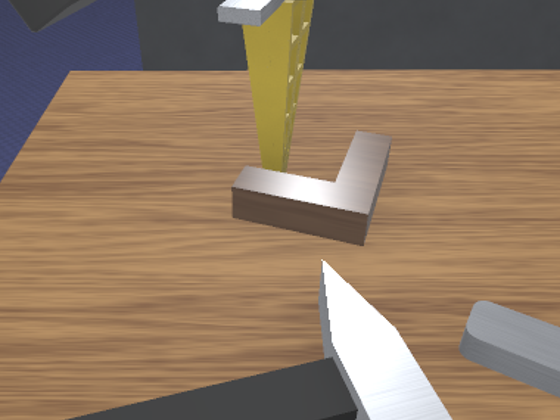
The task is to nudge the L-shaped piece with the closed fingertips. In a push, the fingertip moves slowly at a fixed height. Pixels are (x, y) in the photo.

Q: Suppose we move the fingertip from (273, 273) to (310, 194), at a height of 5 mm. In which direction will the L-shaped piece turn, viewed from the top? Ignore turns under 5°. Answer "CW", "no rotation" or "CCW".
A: CW
